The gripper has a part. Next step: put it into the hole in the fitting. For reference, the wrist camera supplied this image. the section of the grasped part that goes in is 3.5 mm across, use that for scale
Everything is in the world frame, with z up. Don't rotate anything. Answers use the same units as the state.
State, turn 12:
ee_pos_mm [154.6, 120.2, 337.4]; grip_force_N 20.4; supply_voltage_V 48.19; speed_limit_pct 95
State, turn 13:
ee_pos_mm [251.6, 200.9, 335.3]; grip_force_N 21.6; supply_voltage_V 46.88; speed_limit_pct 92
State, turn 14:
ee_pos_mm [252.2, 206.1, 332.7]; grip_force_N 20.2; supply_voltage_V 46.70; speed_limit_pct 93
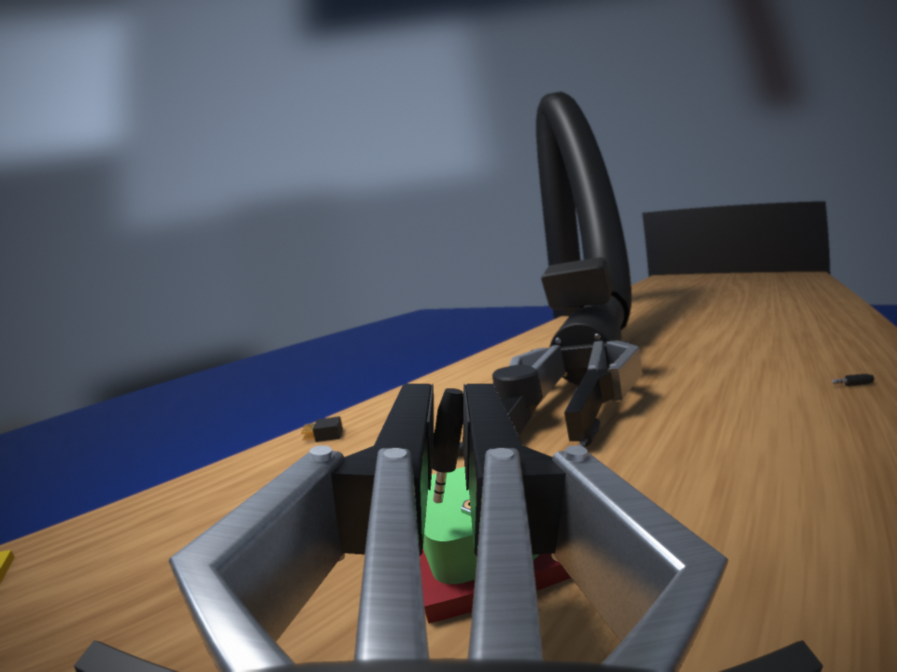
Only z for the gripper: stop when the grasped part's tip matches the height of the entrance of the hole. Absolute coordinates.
[252.2, 206.1, 323.9]
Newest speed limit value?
93%
